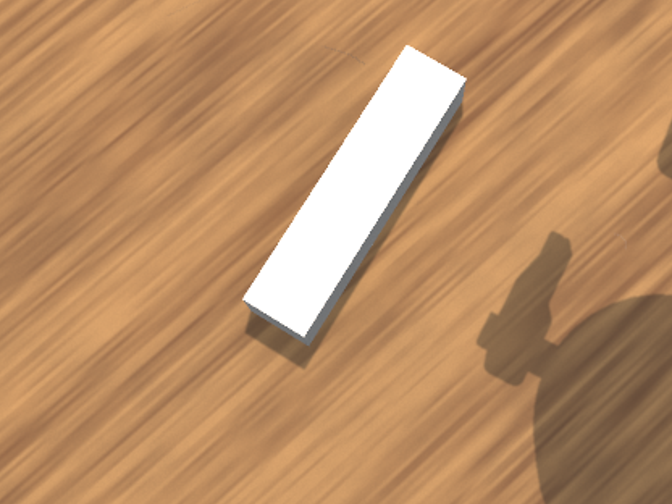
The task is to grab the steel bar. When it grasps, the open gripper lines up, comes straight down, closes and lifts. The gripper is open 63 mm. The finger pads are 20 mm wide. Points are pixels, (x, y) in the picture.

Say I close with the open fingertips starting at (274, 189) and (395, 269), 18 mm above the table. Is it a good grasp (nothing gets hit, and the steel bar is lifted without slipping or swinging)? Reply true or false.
true
